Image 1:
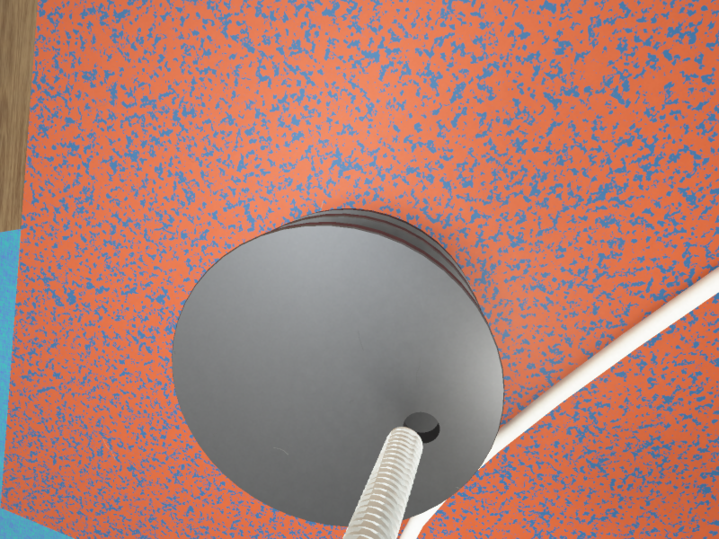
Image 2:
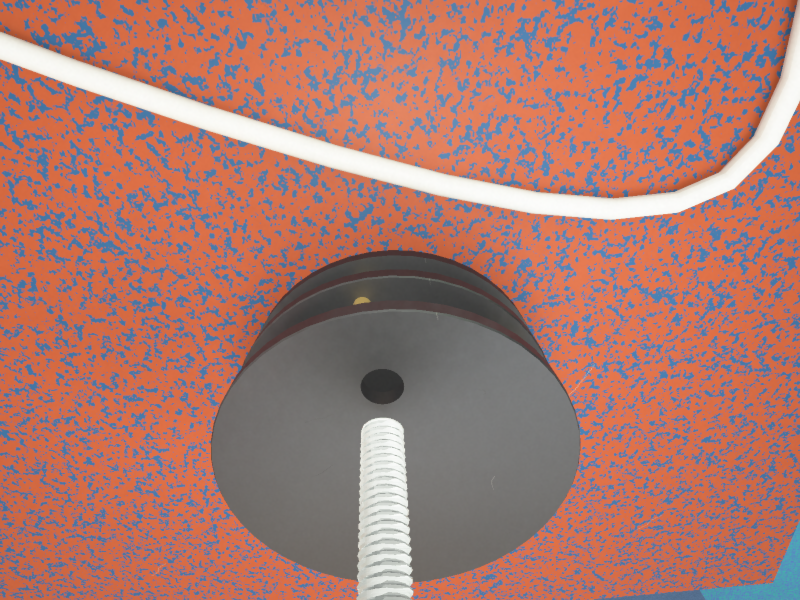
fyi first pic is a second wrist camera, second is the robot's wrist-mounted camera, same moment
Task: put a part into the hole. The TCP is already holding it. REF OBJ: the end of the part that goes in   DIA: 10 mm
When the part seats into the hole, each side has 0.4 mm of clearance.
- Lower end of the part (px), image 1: (405, 442)
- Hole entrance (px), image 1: (421, 428)
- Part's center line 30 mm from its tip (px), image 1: (372, 531)
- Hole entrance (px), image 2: (382, 386)
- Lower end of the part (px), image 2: (382, 429)
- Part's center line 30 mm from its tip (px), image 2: (384, 572)
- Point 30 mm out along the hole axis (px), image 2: (379, 487)
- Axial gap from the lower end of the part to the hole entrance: 9 mm
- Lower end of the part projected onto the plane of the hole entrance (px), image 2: (382, 403)
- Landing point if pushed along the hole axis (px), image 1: (406, 420)
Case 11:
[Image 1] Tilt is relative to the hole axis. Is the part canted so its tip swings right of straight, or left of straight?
Right
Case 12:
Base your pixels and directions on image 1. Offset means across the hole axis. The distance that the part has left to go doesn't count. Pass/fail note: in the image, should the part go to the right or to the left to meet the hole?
To the right
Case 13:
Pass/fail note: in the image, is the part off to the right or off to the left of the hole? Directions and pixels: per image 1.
Off to the left
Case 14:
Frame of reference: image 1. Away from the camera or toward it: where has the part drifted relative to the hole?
Toward it
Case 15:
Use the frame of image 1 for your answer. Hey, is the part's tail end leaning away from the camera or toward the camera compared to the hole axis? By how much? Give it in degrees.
Toward, 4°
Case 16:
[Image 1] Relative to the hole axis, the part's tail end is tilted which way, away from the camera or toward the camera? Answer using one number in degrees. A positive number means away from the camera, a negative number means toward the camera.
-4
